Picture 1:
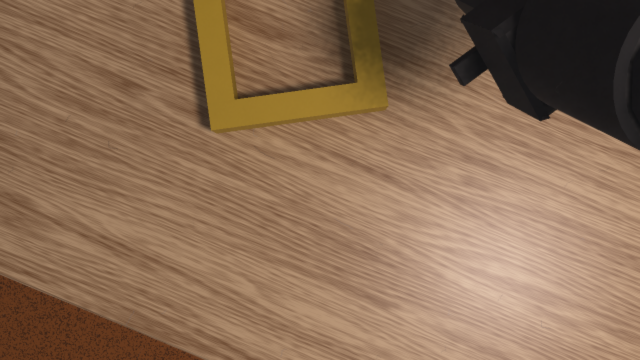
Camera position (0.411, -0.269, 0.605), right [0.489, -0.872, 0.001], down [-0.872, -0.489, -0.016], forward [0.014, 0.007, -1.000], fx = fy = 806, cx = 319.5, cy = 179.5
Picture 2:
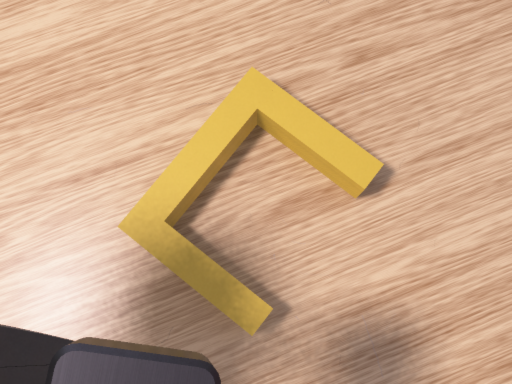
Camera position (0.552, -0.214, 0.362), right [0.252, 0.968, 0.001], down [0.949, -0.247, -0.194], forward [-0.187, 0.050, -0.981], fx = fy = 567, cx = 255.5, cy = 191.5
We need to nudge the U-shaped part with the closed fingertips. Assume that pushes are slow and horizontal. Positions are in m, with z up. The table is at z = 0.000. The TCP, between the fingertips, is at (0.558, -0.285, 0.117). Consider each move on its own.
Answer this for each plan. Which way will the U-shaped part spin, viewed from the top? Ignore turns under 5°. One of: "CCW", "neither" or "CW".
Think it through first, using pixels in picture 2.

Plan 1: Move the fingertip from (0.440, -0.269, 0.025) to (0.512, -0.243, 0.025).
Center of mass: (236, 187)
Path: (122, 146) to (190, 250)
Looking along the push, its line passes 0.044 m right of the center of mass.
Pushing on the right turns it counterclockwise.
Answer: CCW

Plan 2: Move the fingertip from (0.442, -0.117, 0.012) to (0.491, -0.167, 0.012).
Center of mass: (236, 187)
Path: (358, 98) to (303, 188)
Looking along the push, its line passes 0.035 m left of the center of mass.
Pushing on the left turns it clockwise.
Answer: CW

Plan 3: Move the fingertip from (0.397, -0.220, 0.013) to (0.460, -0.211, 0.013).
Center of mass: (236, 187)
Path: (187, 71) to (224, 159)
The line of the push goes through the center of mass.
That leaves almost no lever to turn it.
Answer: neither

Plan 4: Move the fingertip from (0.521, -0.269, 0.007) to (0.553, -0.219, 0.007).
Center of mass: (236, 187)
Path: (157, 276) to (248, 307)
Looking along the push, its line passes 0.067 m right of the center of mass.
Pushing on the right turns it counterclockwise.
Answer: CCW

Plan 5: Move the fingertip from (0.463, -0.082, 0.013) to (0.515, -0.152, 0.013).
Center of mass: (236, 187)
Path: (418, 114) to (338, 219)
Looking along the push, its line passes 0.062 m left of the center of mass.
Pushing on the left turns it clockwise.
Answer: CW

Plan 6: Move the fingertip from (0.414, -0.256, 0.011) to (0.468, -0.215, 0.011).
Center of mass: (236, 187)
Path: (139, 109) to (221, 172)
Looking along the push, its line passes 0.002 m left of the center of mass.
That leaves almost no lever to turn it.
Answer: neither
